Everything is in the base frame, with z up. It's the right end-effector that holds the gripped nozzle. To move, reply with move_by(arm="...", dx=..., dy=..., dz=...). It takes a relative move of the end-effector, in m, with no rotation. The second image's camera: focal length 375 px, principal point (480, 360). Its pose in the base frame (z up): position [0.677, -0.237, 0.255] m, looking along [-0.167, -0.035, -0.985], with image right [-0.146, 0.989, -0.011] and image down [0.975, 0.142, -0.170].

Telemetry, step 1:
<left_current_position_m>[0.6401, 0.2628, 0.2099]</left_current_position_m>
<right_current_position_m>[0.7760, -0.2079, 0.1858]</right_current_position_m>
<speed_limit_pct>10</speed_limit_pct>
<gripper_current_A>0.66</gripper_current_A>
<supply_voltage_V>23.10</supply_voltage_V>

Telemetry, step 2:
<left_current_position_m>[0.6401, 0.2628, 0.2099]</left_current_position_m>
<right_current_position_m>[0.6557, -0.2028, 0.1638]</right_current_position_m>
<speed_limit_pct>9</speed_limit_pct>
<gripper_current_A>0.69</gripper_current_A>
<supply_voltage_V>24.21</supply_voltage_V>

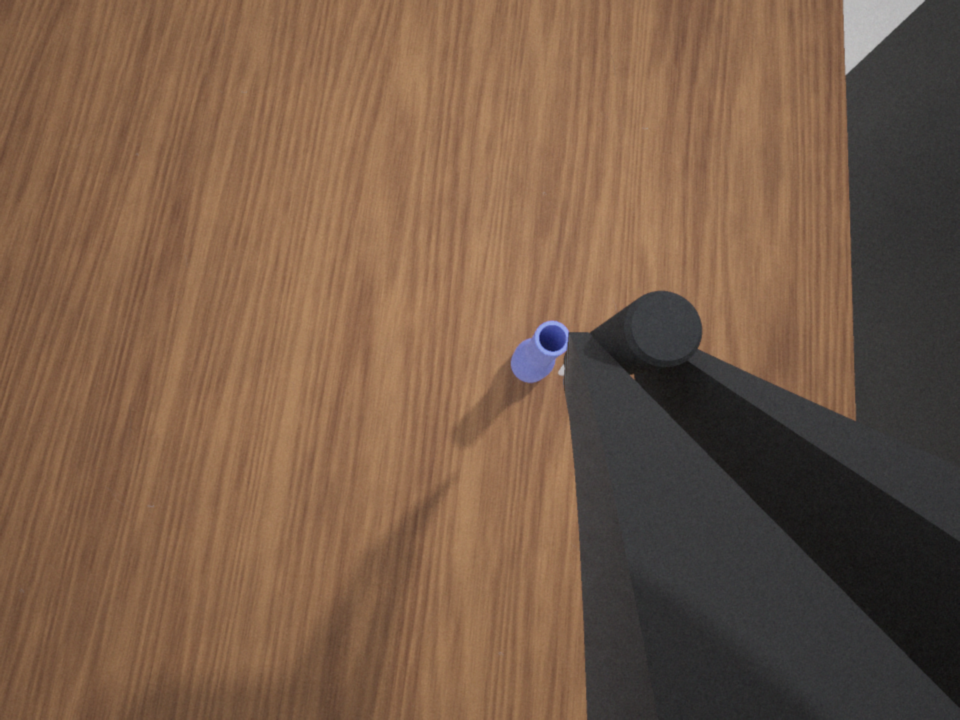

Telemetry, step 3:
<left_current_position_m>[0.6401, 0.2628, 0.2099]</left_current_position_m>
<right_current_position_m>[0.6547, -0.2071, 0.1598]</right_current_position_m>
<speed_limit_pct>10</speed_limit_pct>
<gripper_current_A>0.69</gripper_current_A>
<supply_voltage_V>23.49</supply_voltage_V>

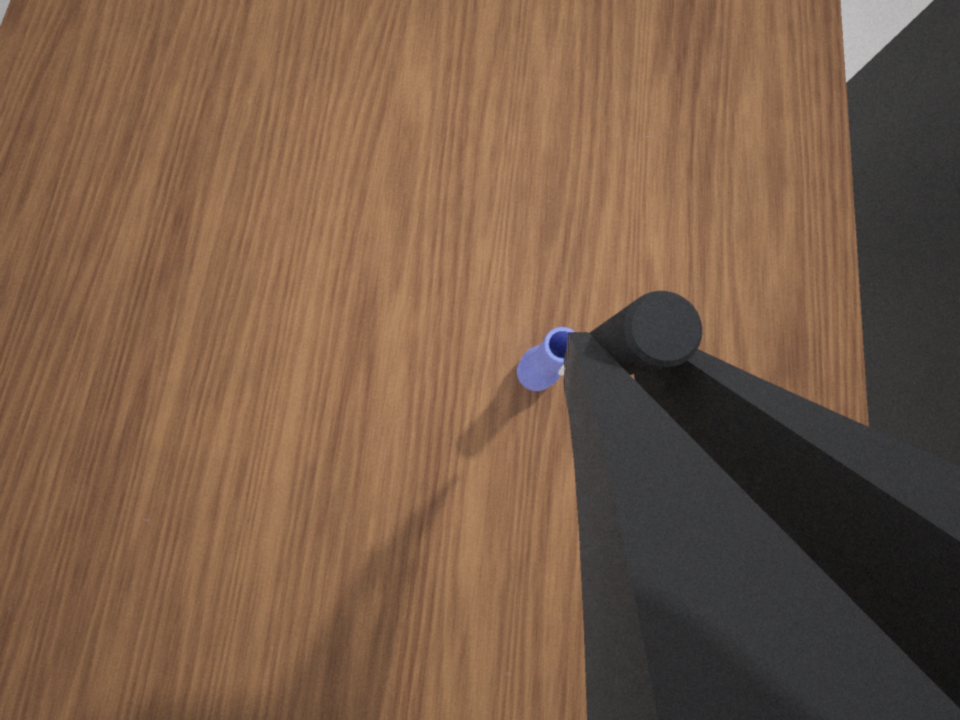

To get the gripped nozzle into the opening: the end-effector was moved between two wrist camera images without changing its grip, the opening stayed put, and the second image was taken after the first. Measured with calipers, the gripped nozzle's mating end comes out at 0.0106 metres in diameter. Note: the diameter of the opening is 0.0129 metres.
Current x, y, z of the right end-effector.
[0.6547, -0.2071, 0.1598]
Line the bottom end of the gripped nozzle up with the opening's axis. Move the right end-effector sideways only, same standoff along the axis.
move_by(arm="right", dx=-0.0141, dy=0.0007, dz=0.0000)
